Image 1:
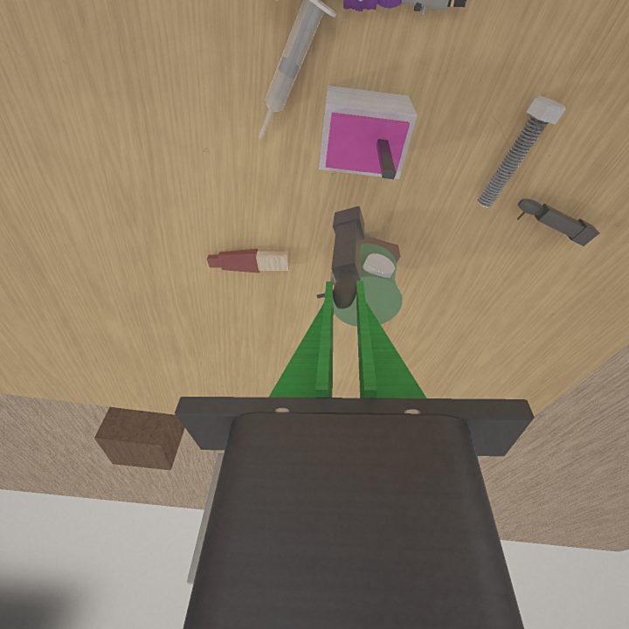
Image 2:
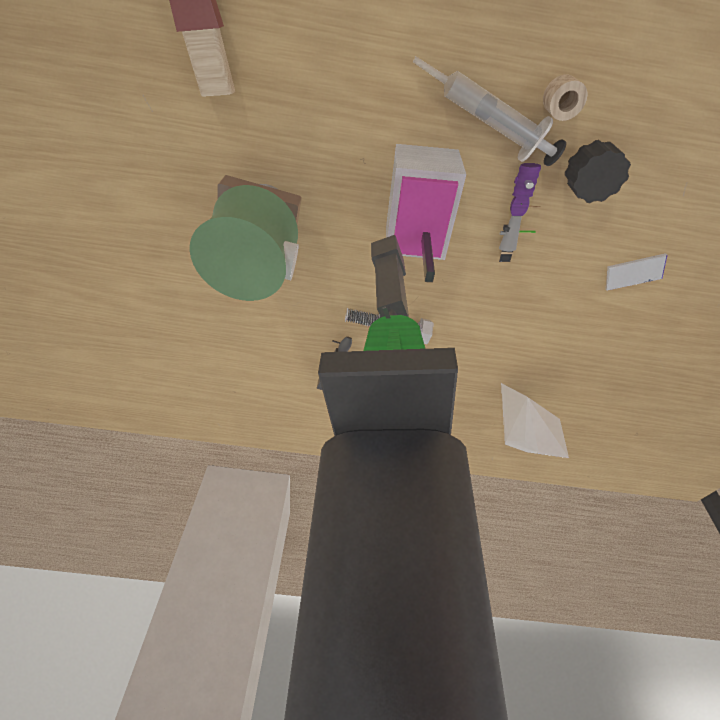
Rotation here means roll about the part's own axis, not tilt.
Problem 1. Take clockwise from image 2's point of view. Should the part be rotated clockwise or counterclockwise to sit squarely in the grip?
clockwise
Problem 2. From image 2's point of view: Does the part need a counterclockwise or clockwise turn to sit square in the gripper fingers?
clockwise
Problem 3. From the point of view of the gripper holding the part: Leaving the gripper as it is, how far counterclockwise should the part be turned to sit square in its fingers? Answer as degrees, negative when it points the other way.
-15
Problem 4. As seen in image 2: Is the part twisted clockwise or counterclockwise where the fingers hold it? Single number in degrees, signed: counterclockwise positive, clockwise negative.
15
